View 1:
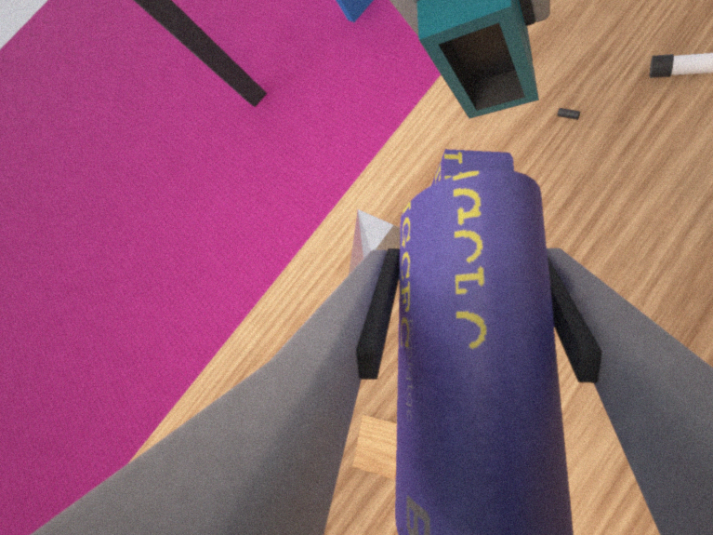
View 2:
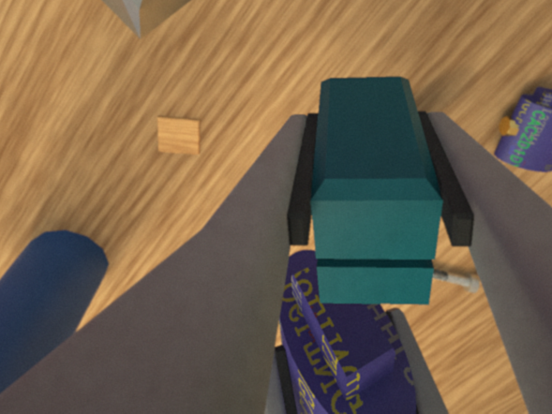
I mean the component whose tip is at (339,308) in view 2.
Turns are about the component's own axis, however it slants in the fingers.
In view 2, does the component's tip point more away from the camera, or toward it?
Toward

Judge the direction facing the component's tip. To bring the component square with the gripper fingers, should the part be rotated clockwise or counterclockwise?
Clockwise

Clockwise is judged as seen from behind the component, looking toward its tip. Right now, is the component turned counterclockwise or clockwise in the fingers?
Clockwise

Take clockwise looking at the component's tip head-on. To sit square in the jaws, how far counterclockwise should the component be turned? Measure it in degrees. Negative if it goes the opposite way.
-10.4
